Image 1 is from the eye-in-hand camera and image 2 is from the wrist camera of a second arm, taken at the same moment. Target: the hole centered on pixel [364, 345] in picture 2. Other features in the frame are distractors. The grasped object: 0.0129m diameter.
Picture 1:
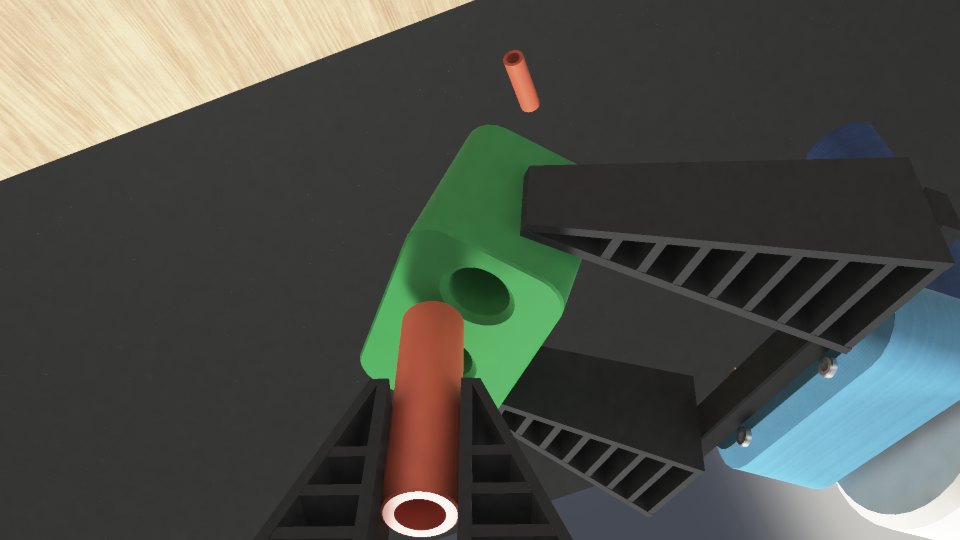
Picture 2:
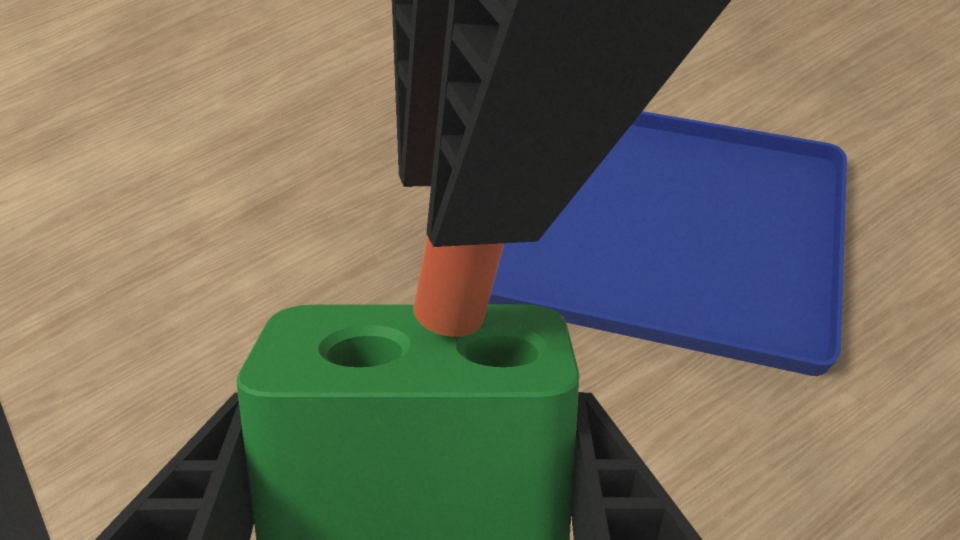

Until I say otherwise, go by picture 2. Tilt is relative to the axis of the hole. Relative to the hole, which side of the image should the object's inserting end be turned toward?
Right
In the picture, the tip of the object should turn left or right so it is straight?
right
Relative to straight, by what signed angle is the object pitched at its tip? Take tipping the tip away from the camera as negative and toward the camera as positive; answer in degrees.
-17°
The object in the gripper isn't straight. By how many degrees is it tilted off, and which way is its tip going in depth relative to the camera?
17°, tip away from the camera
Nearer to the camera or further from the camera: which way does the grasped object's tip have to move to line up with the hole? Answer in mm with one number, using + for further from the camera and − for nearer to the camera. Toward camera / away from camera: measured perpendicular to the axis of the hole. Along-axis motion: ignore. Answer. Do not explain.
-4
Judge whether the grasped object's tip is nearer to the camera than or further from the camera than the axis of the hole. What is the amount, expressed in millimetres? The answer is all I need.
4 mm further
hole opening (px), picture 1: (442, 360)
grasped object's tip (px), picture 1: (433, 324)
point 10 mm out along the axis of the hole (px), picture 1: (426, 394)
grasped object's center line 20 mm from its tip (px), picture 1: (428, 395)
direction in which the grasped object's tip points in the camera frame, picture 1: [0.00, -0.61, 0.79]
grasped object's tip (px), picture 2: (448, 311)
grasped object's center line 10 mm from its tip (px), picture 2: (458, 269)
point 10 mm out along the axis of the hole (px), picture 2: (361, 293)
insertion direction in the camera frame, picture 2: [0.00, 0.93, 0.37]
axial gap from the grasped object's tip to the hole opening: 4 mm
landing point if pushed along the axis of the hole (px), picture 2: (449, 331)
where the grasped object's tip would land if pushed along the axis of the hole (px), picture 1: (439, 311)
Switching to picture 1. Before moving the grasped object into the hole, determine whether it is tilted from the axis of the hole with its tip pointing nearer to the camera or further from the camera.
further
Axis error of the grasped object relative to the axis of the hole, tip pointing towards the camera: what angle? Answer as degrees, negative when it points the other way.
-11
